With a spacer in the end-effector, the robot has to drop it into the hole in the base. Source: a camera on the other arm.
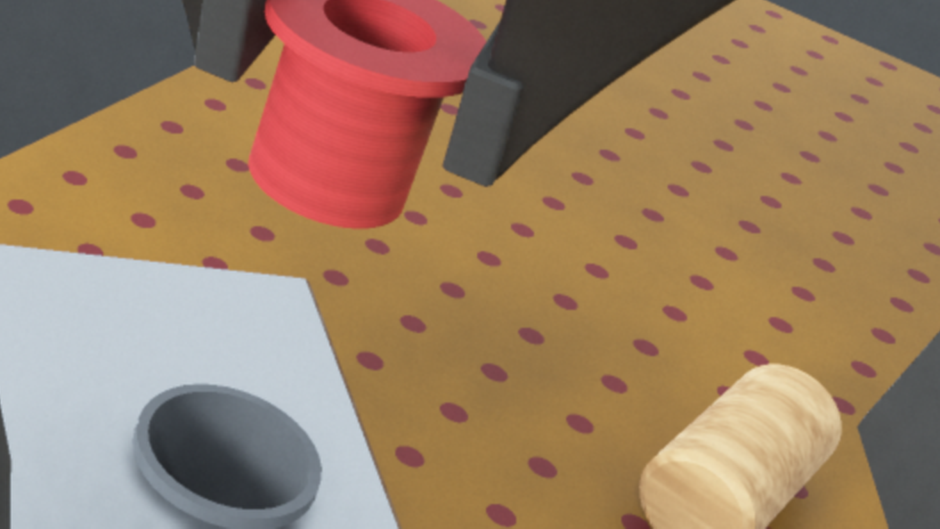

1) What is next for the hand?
It's lined up and straight, so push it straight in.
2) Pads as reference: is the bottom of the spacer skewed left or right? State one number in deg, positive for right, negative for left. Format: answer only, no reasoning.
-2
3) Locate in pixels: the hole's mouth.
(229, 448)
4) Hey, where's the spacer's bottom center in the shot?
(326, 181)
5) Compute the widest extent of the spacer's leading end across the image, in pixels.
162
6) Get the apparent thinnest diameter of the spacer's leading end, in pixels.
79
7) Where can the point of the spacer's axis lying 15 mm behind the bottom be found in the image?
(360, 78)
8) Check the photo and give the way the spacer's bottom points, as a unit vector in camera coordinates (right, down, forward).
[-0.22, 0.87, 0.44]
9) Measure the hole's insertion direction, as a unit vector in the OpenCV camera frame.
[-0.22, 0.87, 0.44]
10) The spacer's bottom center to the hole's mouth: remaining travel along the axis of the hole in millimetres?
44 mm
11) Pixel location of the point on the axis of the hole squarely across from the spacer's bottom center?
(319, 179)
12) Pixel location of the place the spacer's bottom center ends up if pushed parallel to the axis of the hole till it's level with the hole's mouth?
(235, 449)
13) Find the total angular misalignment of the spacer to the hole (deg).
0
